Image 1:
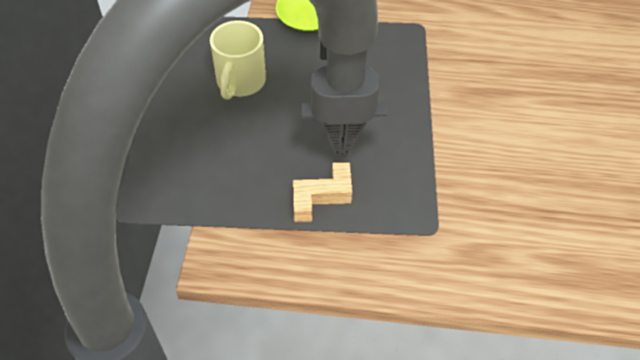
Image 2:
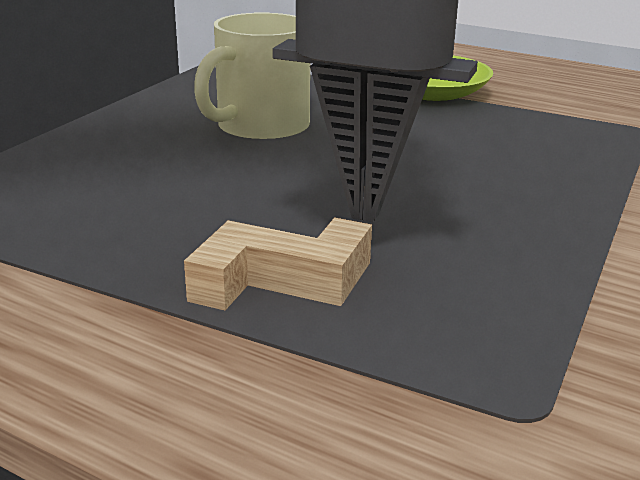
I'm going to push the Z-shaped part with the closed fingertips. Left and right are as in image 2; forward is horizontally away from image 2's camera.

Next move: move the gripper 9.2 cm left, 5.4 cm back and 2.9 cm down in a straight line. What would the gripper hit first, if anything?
The Z-shaped part
